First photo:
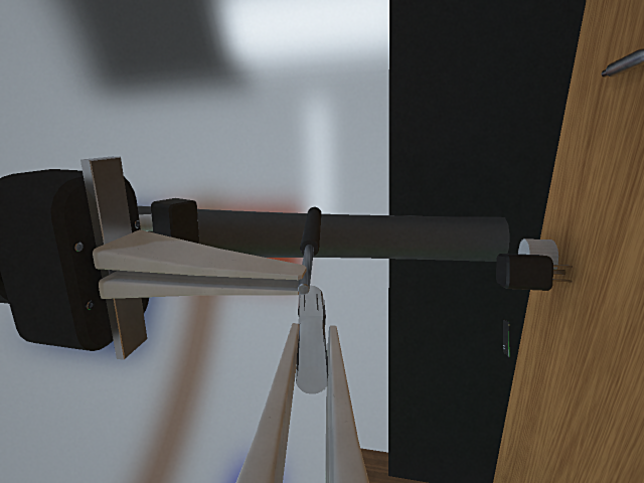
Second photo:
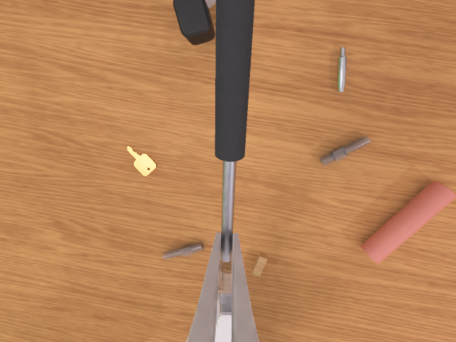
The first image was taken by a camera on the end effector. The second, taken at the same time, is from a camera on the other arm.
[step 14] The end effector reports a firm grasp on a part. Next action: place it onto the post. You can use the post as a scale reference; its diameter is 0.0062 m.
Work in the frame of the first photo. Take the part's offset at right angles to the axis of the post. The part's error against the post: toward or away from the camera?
Toward
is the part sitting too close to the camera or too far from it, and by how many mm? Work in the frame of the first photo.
too close to the camera, 1.6 mm
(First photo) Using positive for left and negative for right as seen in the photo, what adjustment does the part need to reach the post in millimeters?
+4.0 mm
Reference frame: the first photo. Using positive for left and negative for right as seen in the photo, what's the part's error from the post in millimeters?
-4.0 mm
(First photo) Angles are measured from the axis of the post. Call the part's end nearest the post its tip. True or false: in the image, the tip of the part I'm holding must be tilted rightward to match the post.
True
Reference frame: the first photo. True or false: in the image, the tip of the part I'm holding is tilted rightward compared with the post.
False
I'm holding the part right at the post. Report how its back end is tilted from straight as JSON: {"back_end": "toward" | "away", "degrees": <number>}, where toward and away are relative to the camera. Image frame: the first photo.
{"back_end": "toward", "degrees": 1.6}
